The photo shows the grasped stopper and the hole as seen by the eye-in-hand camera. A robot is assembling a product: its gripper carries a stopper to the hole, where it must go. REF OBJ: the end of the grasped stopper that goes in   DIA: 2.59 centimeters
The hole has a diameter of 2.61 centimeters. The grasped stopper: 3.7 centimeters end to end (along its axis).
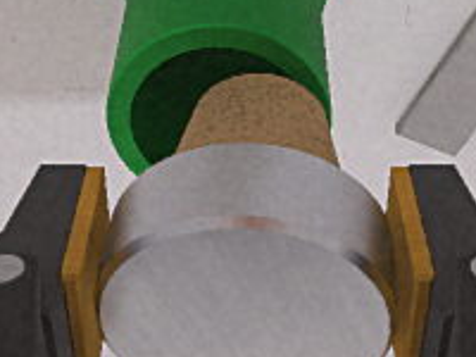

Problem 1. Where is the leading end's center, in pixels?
[260, 128]

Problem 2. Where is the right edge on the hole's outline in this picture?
[308, 126]

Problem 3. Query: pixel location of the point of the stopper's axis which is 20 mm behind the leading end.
[252, 227]

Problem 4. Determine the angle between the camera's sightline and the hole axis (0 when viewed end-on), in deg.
36

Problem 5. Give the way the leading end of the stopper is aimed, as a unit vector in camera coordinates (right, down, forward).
[0.06, -0.72, 0.69]

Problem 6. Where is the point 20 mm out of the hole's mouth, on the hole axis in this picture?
[214, 215]

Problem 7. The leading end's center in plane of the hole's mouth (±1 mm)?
Yes

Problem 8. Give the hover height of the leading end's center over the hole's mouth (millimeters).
0.9

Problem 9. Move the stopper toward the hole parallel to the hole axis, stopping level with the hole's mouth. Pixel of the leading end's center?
[259, 124]

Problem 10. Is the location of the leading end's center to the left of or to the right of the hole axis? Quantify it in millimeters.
6.0 mm right

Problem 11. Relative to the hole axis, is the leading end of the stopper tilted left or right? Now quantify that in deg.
3 degrees right

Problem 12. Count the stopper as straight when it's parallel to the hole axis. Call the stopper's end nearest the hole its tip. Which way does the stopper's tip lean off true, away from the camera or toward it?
Toward

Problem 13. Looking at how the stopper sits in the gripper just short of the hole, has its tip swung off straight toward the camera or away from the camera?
Its tip has swung 3° toward the camera.
